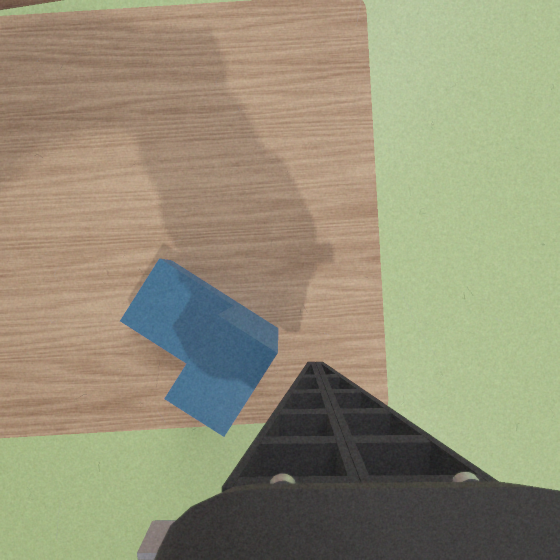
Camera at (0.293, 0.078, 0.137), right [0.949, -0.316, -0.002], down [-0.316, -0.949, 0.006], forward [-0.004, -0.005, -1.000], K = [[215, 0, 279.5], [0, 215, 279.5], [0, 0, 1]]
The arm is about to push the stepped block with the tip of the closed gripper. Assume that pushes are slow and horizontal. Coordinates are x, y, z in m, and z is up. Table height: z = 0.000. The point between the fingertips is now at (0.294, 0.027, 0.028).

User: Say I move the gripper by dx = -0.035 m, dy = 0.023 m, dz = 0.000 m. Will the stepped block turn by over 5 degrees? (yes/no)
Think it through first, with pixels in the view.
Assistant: The push goes from (315, 373) to (235, 353).
In the view, it goes mostly left.
The center of mass is at (213, 339). Projected to the push's height, it's at (207, 345).
The push's line passes through the center of mass.
Pushing left, through the center of mass, slides it with almost no turn.
Answer: no
